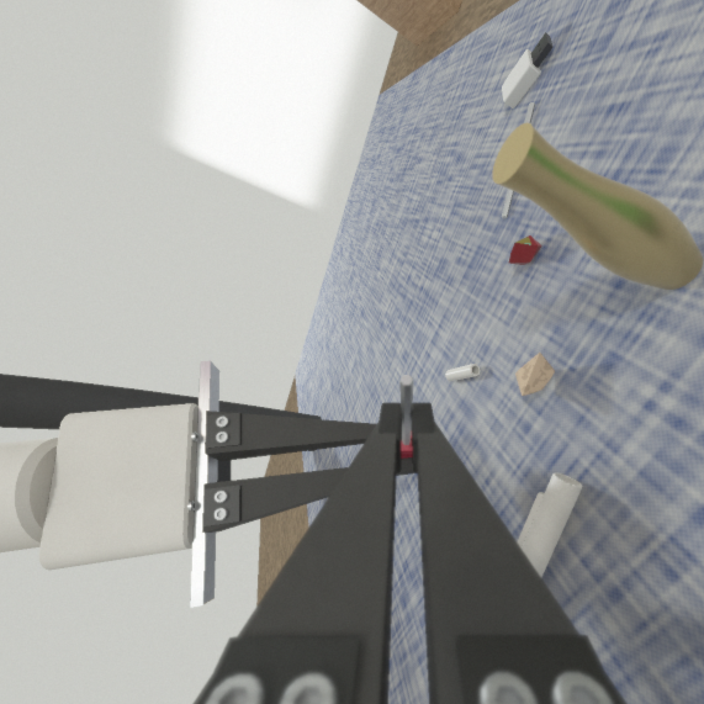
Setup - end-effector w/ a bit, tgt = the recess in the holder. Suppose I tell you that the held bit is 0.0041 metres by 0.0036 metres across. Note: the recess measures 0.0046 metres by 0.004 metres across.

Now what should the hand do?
Tilt the bit's rear end 2 deg down in the image, pivoting on its leading end. Turn it 22 deg counterclockwise, as seen from its rear end. Move the bit 1 mm right and 2 mm up in the image. Then slide it straight in.
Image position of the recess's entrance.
[407, 440]
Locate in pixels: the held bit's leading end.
[406, 441]
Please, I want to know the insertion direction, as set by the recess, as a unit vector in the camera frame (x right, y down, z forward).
[0.00, 0.32, 0.95]
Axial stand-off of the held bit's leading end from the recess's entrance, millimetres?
Hard to tell when looking along the axis: roughly 4 to 23 mm. A side view would help.
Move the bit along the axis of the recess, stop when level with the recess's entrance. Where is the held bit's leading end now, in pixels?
[406, 444]
